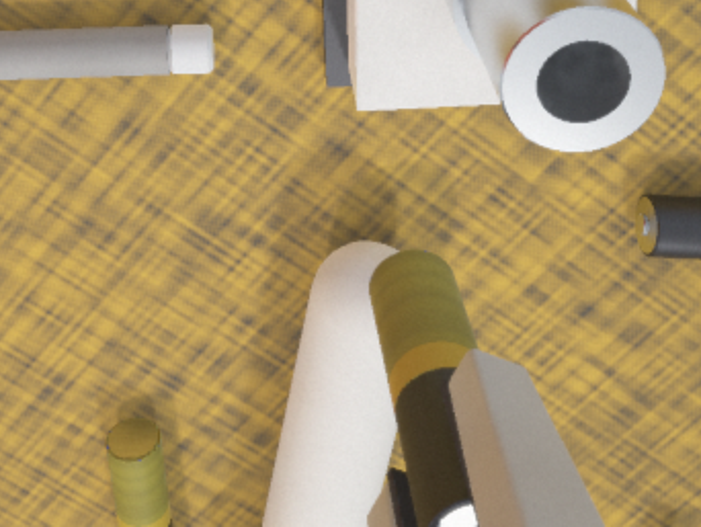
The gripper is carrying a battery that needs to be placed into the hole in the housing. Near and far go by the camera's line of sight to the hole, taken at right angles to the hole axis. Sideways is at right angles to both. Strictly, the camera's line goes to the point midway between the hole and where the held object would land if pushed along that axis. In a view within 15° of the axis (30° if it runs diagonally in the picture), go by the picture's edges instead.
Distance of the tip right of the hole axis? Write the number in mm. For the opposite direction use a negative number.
-37.1
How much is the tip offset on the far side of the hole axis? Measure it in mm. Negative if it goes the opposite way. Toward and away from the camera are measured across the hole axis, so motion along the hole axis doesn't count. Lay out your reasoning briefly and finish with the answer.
Tip at (411, 285), hole at (583, 82)
Gap along the axis ≈ 6.7 mm
Pushed straight in, it lands at (405, 258)
Its miss has a component of 112.4 px away from the camera
Scale that way ≈ 5.14 px/mm
Offset = 112.4 / 5.14 = 21.9 mm
So: 21.9
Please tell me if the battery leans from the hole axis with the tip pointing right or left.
left
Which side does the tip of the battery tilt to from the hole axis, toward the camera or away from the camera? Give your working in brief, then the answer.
If it were straight, the battery would be seen about 40° from end-on
It's seen about 38° from end-on
Its tail end leans 40 - 38 = 2° toward the camera, so its tip points away from the camera
So: away
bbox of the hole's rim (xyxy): [536, 40, 630, 123]
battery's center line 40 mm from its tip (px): (464, 479)
